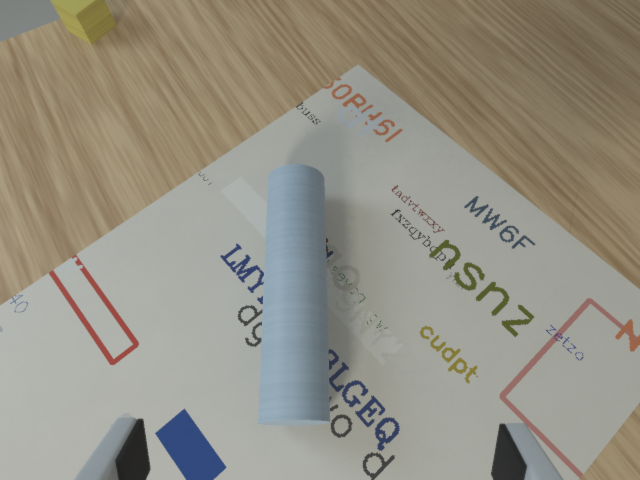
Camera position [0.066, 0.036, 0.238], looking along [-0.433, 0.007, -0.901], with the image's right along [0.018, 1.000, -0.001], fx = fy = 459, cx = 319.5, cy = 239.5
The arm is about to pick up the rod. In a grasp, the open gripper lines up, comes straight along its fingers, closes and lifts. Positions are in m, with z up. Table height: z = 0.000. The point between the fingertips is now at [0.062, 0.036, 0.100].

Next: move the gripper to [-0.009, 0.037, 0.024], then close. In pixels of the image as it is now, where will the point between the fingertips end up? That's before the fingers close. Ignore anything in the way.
[321, 291]

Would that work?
Yes.

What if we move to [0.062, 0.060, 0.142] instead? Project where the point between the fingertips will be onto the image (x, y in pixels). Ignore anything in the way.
[446, 437]

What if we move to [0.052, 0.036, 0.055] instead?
[321, 418]

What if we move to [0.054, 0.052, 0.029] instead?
[357, 429]

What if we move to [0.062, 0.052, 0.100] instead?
[380, 445]

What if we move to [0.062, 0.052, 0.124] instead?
[393, 441]

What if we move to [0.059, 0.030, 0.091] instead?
[301, 435]
